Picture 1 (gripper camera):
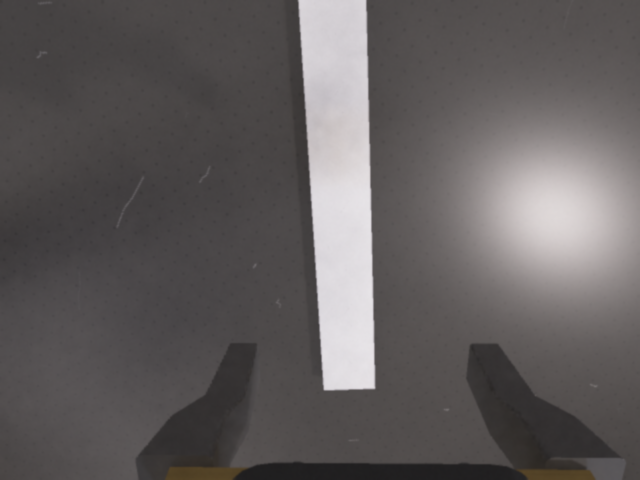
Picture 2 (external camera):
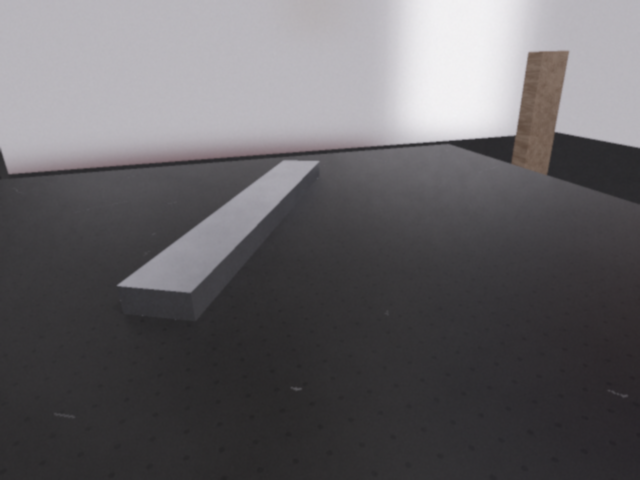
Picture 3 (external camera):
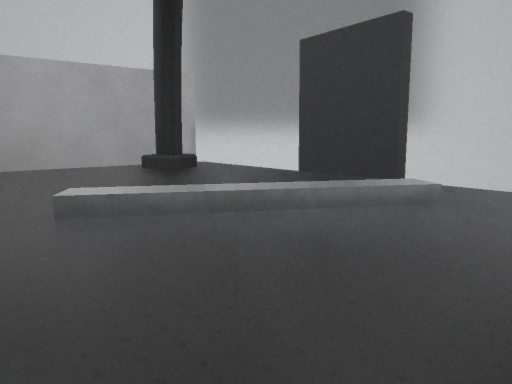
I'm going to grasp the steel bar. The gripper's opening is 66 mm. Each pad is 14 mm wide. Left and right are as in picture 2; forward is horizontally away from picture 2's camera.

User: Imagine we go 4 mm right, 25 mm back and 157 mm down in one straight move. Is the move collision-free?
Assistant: Yes
